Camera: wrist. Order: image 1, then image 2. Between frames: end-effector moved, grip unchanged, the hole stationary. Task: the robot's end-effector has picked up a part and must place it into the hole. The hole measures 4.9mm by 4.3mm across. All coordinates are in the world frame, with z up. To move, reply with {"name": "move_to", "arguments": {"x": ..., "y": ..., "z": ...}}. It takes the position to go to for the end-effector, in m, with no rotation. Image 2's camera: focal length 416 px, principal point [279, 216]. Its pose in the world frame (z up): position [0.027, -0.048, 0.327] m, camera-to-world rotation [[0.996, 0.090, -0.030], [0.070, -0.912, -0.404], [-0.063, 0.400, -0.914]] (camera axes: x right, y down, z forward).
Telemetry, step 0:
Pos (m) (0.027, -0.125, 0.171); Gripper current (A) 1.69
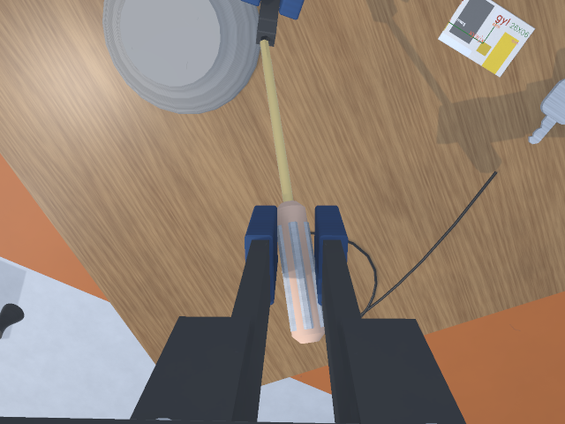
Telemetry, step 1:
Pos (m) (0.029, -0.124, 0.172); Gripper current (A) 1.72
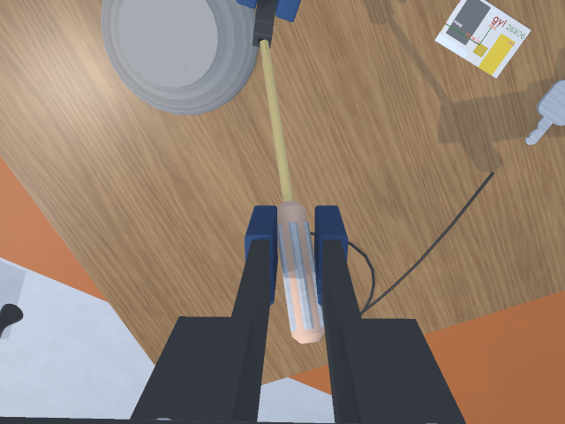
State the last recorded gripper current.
1.72 A
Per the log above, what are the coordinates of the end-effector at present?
(0.029, -0.124, 0.172)
